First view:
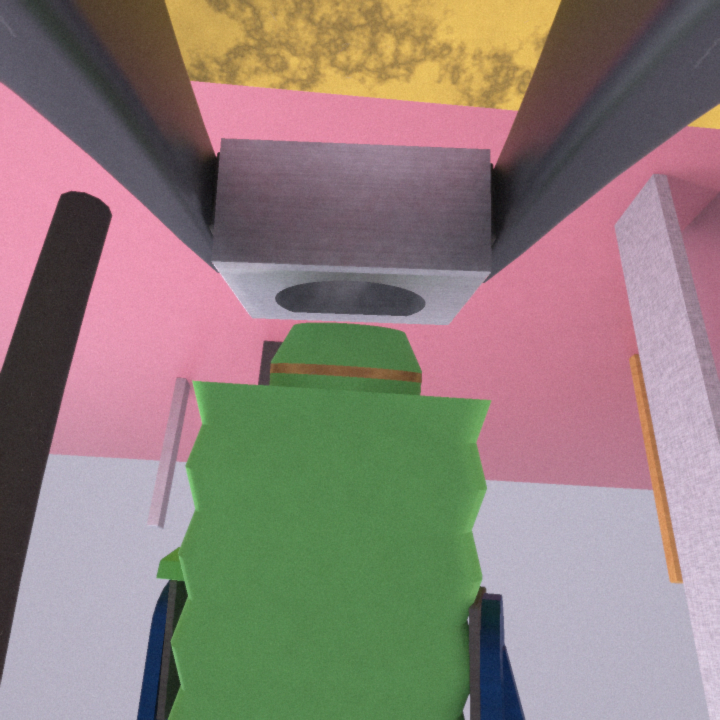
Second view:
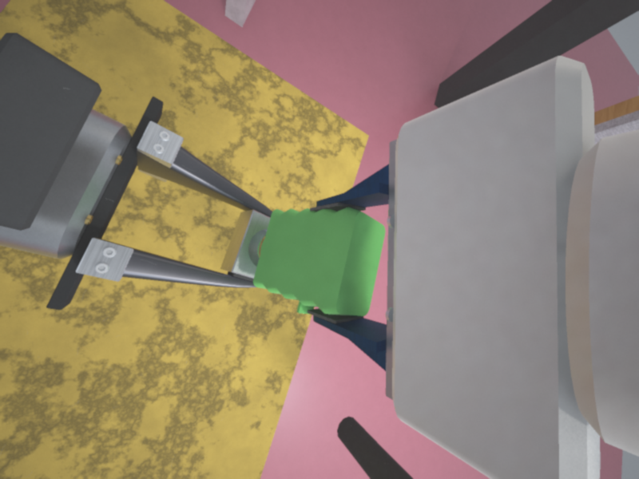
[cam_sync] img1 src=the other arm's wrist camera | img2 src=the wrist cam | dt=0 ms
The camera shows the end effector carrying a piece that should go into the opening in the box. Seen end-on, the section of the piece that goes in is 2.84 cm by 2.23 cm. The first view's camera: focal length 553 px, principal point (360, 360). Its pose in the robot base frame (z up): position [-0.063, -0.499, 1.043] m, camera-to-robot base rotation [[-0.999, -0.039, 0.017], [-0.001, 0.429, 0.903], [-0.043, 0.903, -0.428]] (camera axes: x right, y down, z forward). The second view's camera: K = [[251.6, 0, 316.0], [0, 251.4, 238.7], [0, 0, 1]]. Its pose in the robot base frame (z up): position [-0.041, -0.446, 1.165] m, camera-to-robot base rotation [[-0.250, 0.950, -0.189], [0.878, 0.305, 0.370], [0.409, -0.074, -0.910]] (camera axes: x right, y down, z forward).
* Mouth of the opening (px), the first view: (350, 303)
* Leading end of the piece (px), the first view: (349, 330)
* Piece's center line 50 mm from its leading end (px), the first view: (331, 599)
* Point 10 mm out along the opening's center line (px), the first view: (348, 355)
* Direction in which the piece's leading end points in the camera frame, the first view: [0.06, -1.00, 0.06]
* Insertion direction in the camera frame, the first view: [0.03, -0.99, 0.17]
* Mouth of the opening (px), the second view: (267, 249)
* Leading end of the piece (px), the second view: (271, 249)
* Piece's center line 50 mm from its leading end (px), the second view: (322, 258)
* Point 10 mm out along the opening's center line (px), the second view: (274, 249)
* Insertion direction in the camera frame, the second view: [-0.64, 0.00, 0.77]
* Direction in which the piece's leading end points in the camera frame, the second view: [-0.70, -0.07, 0.71]
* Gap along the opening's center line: 5.2 mm
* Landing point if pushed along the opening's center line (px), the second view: (267, 249)
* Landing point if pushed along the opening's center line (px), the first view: (350, 303)
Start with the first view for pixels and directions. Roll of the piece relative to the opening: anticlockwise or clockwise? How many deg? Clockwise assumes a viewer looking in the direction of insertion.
Anticlockwise, 4°
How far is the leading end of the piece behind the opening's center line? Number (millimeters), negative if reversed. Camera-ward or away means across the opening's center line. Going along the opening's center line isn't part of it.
-0.1
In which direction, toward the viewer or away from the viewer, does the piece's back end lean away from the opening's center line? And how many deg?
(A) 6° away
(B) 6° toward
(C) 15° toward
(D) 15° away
A
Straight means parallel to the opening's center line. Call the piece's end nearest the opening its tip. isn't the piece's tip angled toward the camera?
yes
